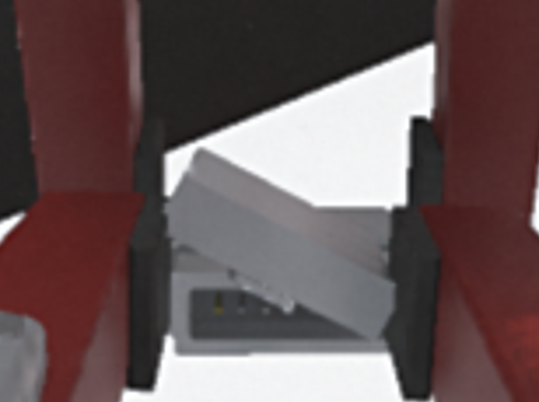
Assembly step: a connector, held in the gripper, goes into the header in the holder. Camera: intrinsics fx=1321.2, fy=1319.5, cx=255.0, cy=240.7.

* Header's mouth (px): (289, 314)
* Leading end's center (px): (278, 212)
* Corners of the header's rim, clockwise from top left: (187, 288), (391, 287), (390, 340), (188, 340)
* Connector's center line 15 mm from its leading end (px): (280, 251)
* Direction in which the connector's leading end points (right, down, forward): [0.00, -0.25, 0.97]
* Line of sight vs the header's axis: 18°
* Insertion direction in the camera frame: [0.00, -0.25, 0.97]
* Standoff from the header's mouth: 2.9 mm
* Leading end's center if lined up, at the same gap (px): (289, 323)
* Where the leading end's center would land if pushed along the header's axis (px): (277, 206)
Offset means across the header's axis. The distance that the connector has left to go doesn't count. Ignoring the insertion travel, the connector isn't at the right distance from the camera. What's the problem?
It's too close to the camera.
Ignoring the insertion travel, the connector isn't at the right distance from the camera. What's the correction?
Move it farther from the camera.
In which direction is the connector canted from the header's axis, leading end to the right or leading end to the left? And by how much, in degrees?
0°
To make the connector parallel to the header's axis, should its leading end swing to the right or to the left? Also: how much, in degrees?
0°
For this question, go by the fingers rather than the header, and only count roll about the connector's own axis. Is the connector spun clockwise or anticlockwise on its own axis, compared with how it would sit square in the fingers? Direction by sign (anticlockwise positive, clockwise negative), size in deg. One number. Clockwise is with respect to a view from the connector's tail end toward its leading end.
-26
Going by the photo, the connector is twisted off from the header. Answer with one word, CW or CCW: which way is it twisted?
CW
